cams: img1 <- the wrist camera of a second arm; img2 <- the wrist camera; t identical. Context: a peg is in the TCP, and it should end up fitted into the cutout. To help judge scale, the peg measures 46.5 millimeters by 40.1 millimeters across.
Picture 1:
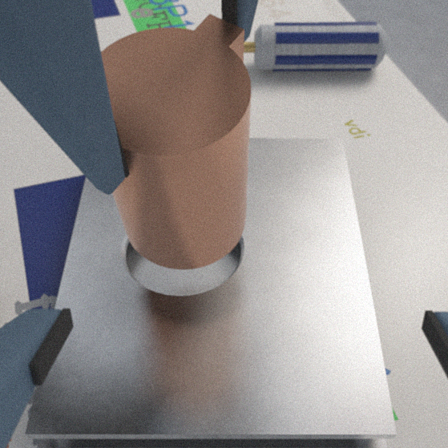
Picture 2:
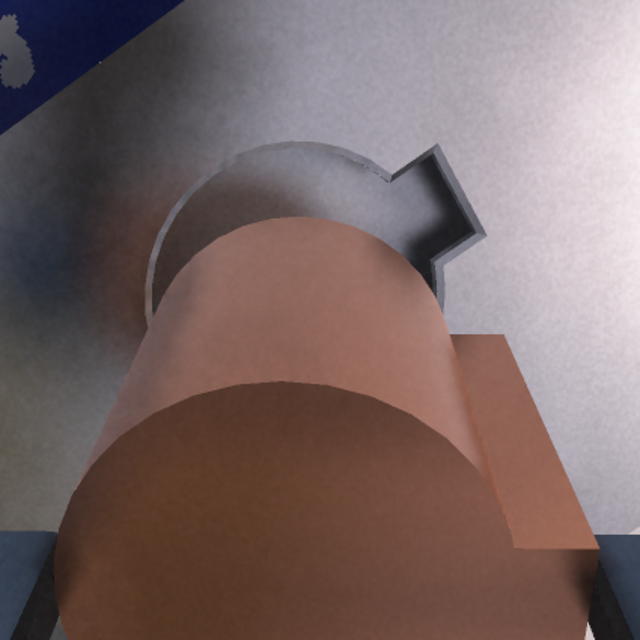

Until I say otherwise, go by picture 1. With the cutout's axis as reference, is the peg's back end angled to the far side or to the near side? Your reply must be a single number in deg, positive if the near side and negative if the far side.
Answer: 11
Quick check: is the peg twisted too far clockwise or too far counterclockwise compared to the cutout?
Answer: clockwise
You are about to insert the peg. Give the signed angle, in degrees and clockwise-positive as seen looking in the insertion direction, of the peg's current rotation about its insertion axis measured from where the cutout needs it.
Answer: +32°
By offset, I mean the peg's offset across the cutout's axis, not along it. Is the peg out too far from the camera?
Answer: No
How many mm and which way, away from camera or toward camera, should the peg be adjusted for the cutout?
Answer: 5 mm away from the camera.
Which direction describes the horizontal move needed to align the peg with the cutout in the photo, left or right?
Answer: Left
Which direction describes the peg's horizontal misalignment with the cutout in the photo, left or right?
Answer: Right
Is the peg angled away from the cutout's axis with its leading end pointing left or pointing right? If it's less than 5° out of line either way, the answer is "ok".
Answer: ok
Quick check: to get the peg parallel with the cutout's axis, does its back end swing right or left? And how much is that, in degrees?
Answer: 2° right
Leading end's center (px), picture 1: [185, 215]
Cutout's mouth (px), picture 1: [183, 246]
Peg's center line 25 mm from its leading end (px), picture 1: [178, 166]
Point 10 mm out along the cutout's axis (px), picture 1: [181, 227]
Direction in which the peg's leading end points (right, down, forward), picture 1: [-0.02, 0.39, 0.92]
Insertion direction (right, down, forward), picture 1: [-0.02, 0.57, 0.82]
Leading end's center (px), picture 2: [299, 371]
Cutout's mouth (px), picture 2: [298, 303]
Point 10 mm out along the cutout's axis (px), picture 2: [308, 317]
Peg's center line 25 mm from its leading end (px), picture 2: [294, 453]
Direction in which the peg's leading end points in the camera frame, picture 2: [0.01, -0.51, 0.86]
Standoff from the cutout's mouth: 21 mm
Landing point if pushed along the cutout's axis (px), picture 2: [279, 335]
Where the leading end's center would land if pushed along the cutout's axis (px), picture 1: [189, 256]
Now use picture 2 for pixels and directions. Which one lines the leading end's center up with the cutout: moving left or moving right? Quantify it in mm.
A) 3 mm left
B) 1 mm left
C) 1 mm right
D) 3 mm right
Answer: D
